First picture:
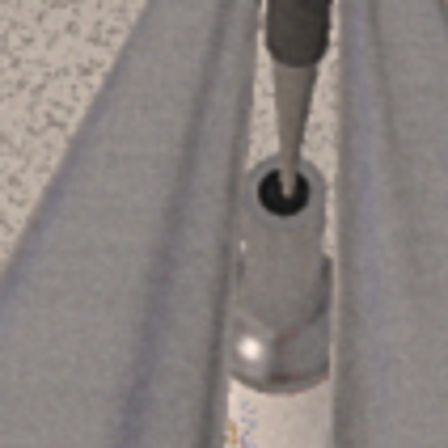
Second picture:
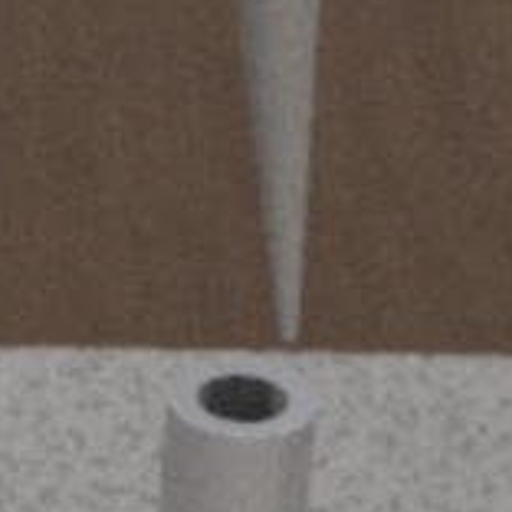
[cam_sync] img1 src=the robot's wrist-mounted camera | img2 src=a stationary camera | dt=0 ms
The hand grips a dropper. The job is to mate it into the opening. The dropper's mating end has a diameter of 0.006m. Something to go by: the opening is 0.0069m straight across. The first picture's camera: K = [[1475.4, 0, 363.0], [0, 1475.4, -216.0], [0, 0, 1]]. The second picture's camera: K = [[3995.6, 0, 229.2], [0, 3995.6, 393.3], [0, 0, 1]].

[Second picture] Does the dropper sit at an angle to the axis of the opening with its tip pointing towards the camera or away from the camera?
Towards
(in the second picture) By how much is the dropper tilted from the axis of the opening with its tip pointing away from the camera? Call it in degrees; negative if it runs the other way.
-2
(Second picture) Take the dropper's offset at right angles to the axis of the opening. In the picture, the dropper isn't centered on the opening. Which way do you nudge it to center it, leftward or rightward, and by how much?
Leftward, 2.9 mm
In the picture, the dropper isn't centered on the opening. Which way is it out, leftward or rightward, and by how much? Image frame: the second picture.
Rightward, 2.9 mm
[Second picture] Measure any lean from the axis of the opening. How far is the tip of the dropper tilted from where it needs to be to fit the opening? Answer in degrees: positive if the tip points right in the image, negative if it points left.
+6°
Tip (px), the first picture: (287, 192)
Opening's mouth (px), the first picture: (284, 192)
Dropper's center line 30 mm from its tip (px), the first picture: (297, 37)
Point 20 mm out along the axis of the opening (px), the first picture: (286, 111)
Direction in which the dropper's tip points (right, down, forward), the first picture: [-0.07, 0.75, 0.65]
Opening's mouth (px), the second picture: (242, 398)
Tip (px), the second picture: (288, 337)
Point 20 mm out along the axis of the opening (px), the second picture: (262, 155)
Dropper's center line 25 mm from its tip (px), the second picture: (278, 16)
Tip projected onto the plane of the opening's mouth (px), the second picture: (282, 402)
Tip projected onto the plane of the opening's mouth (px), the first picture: (287, 213)
